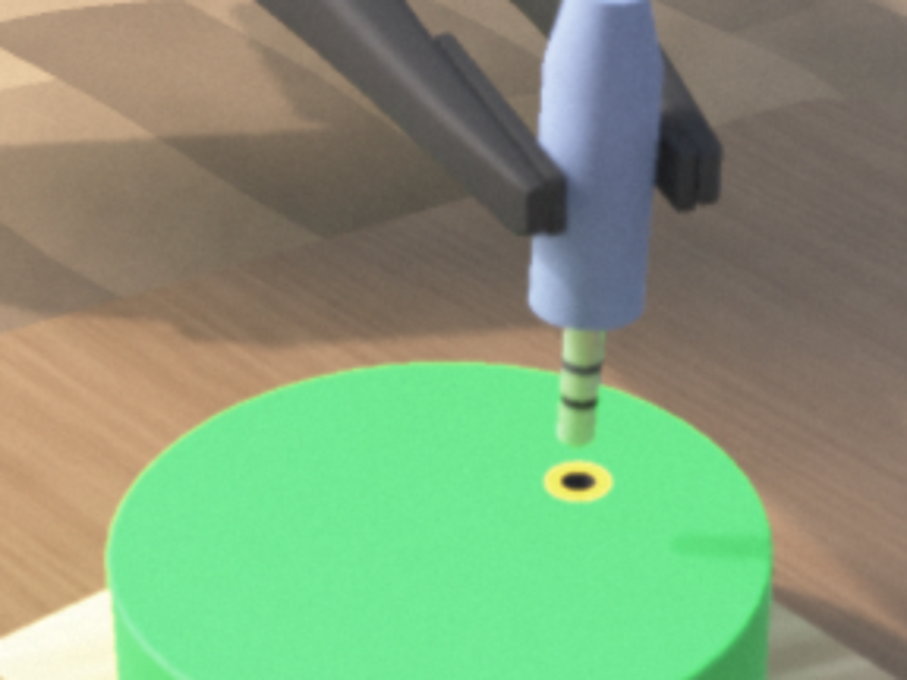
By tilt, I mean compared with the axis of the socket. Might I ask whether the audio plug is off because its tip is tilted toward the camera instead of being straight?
Yes
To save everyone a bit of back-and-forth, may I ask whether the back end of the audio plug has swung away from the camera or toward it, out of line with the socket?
Away
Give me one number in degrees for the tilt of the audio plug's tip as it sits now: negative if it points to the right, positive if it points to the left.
+3°
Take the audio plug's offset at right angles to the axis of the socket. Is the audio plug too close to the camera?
Yes.
